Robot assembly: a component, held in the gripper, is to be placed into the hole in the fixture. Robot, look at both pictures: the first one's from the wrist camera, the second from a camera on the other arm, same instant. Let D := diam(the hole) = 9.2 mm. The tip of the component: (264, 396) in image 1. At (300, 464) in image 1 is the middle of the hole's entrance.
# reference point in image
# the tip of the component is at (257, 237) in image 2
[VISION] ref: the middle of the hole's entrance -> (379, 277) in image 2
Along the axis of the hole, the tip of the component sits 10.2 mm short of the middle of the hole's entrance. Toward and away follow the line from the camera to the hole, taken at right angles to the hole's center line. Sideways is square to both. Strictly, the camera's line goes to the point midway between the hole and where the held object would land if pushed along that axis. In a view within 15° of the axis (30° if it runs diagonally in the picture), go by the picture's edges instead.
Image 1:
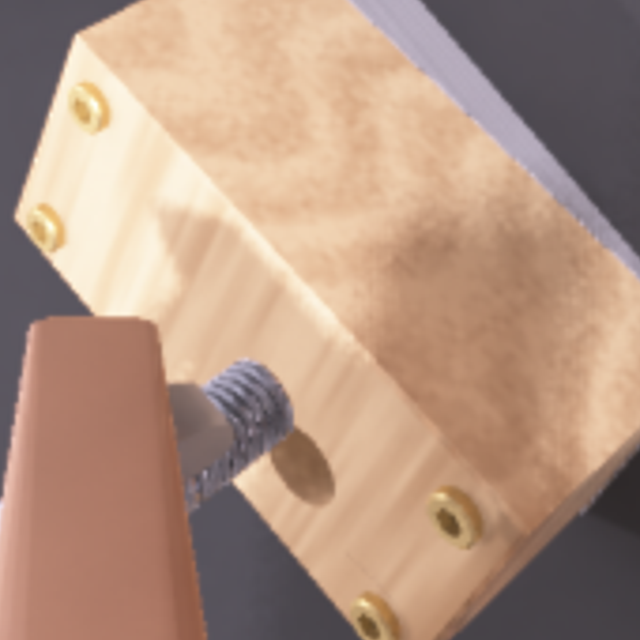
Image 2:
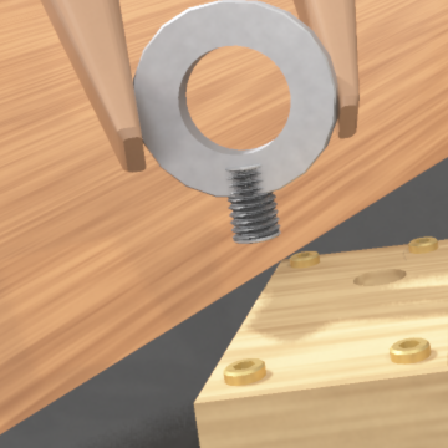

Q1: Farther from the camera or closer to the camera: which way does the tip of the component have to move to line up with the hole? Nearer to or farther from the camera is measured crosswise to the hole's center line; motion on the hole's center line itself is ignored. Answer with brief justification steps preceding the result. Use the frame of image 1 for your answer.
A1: Image 1: tip at (264, 396), hole at (300, 464)
Image 2: tip at (257, 237), hole at (379, 277)
Let g be the gap along the axis, d the offset away from image 1's camera, and s the offset downward in image 1
s ≈ -6.8 mm
In image 1 it looks -0.9 mm out along the axis: 0.85 g + 0.53 d + 0.01 s = -0.9
In image 2 it looks -19.1 mm across the axis (right is positive): 0.95 d + 0.31 s = -19.1
Solving: g = 10.2 mm, d = -17.9 mm
=> Farther
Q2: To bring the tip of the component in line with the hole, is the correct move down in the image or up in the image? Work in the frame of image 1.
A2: Down
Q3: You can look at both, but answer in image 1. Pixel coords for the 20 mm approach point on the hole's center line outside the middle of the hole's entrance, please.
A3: (155, 581)
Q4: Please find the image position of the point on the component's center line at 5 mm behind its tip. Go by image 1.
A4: (225, 426)
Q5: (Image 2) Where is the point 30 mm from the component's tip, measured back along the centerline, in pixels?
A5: (232, 59)
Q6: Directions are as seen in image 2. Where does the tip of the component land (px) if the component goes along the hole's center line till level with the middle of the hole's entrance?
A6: (265, 296)
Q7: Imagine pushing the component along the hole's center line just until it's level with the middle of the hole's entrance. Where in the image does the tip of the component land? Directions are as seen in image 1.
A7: (338, 340)
